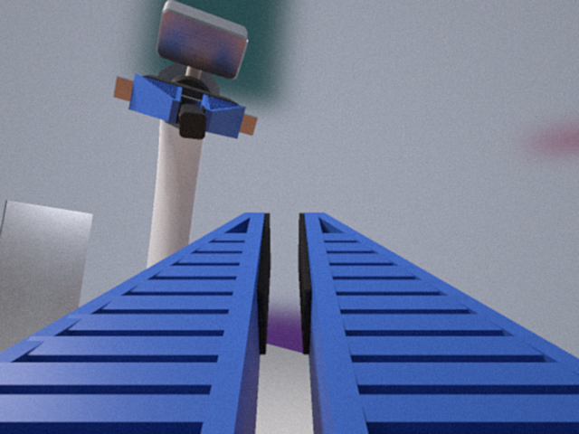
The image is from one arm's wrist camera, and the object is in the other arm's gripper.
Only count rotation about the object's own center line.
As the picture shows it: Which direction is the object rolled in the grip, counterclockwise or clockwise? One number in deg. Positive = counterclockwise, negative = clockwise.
9
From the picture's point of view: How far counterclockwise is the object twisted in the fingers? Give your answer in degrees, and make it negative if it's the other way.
9
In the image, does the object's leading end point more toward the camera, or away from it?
Toward
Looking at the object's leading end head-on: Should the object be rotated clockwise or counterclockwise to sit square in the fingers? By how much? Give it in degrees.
Clockwise, 9 degrees
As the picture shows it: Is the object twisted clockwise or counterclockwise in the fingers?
Counterclockwise
